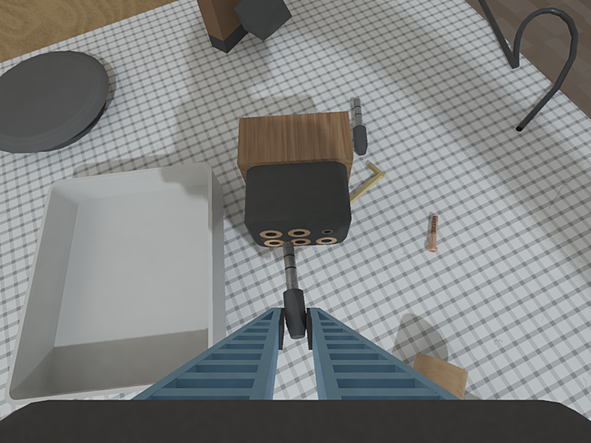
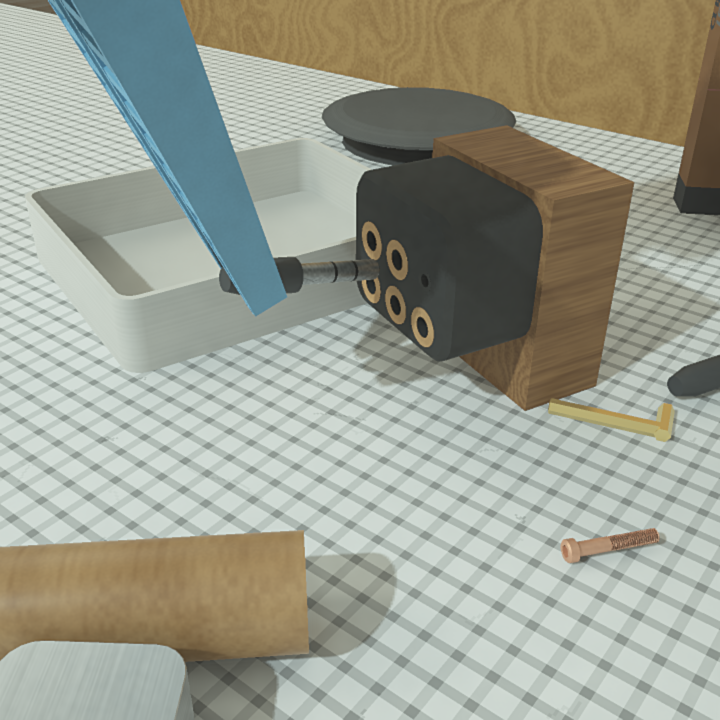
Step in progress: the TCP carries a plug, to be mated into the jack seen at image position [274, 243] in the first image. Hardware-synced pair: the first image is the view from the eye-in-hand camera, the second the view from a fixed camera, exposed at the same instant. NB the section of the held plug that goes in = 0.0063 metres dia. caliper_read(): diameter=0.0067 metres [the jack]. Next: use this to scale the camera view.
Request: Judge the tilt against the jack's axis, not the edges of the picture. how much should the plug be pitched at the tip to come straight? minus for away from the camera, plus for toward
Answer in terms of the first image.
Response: +12°
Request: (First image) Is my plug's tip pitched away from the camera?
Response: Yes.
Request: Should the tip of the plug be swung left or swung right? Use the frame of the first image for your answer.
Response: It should be swung right.
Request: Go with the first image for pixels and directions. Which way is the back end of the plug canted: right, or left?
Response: It's canted right.
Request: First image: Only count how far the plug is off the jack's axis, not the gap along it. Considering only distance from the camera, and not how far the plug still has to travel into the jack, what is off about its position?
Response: It is too close to the camera
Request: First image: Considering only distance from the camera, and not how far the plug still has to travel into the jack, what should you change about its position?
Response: Move it farther from the camera
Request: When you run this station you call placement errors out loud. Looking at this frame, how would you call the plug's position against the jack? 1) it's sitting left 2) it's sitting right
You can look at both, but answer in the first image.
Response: 2
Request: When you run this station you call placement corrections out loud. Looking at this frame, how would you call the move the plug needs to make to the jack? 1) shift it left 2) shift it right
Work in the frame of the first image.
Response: 1
